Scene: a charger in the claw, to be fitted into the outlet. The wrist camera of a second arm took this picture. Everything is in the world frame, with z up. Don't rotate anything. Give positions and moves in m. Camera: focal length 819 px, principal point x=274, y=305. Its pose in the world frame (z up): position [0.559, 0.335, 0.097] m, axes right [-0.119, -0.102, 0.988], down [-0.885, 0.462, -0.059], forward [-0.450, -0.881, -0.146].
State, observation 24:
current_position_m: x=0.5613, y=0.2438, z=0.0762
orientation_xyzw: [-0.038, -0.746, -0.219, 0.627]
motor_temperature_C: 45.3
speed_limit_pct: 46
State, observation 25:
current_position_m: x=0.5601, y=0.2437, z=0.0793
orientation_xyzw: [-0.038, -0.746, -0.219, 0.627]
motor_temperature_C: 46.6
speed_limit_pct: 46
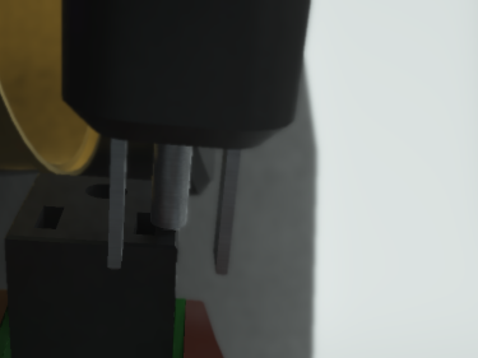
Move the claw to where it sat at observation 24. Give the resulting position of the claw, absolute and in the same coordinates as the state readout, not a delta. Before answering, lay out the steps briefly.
Now at x=0.5601, y=0.2437, z=0.0793
Move by x=0.0012, y=0.0001, z=-0.0031
x: 0.5601 + 0.0012 = 0.5613
y: 0.2437 + 0.0001 = 0.2438
z: 0.0793 - 0.0031 = 0.0762
Final answer: x=0.5613, y=0.2438, z=0.0762

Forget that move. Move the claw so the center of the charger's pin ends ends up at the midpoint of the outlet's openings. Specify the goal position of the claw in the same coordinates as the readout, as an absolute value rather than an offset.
x=0.5623, y=0.2333, z=0.0678
